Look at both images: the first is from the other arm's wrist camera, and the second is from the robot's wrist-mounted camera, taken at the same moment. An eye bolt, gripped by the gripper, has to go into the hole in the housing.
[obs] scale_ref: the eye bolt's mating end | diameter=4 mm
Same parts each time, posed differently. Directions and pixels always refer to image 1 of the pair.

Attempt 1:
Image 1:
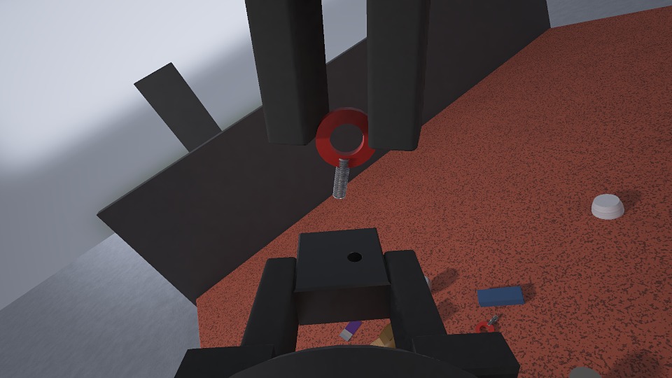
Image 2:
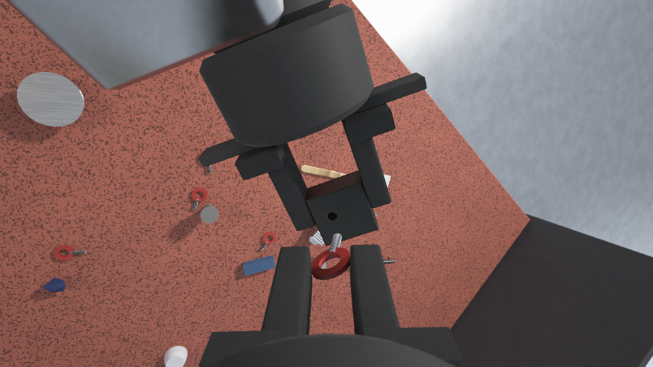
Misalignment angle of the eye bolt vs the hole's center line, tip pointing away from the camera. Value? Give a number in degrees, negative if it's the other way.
+2
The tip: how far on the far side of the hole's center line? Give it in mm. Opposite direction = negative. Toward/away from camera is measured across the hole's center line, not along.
-5.2

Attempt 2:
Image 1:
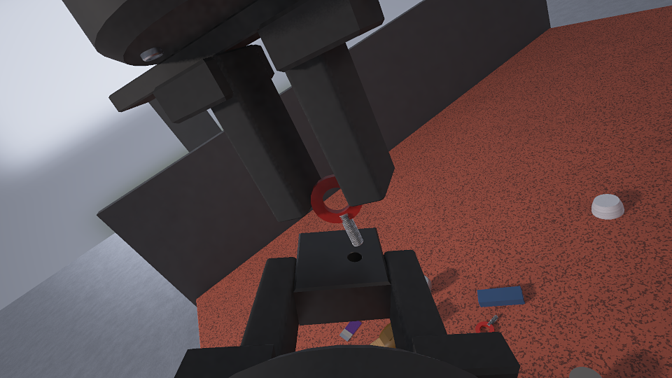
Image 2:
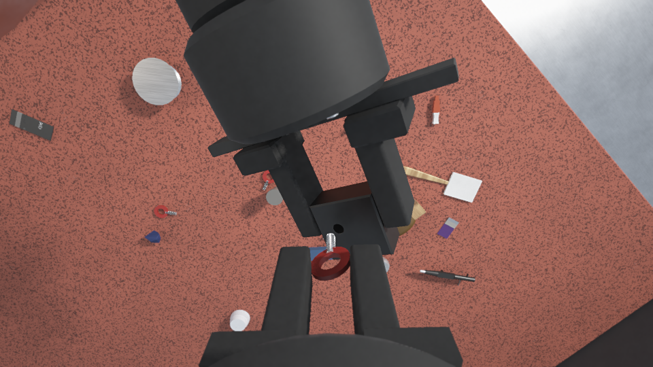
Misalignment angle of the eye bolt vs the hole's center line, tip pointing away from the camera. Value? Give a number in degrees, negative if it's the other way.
-5
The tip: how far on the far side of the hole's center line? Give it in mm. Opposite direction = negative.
-0.2

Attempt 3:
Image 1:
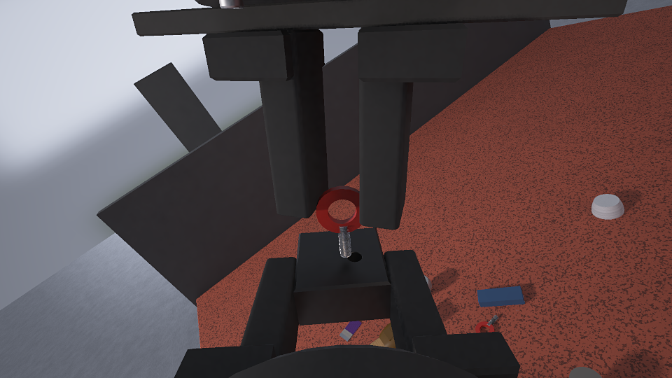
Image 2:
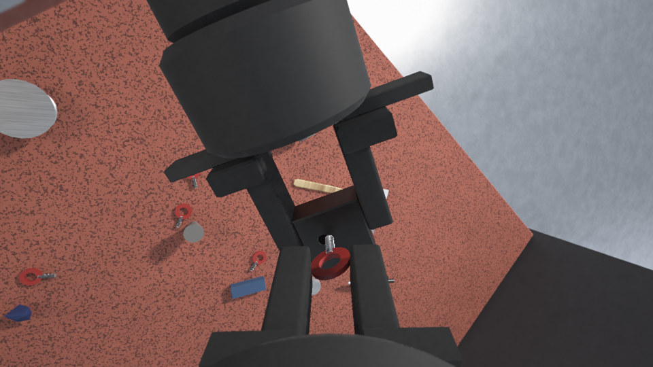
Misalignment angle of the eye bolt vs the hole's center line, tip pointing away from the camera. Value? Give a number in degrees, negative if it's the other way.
0
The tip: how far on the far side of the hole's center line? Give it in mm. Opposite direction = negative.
-1.3

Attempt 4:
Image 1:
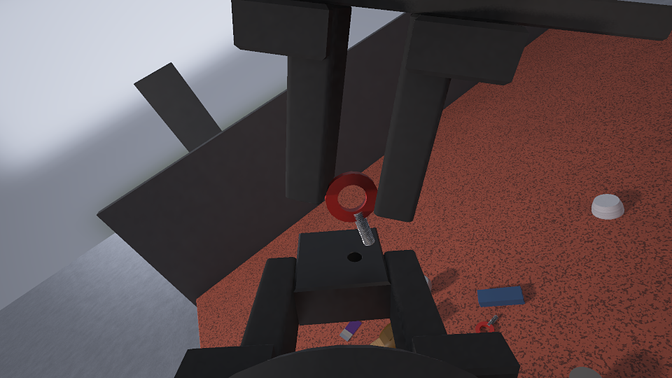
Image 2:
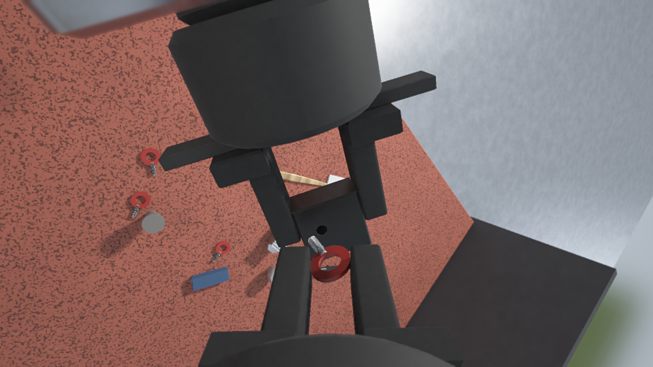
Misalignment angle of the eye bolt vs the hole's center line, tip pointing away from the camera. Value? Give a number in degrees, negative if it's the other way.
-3
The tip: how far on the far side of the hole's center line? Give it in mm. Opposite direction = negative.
-1.5
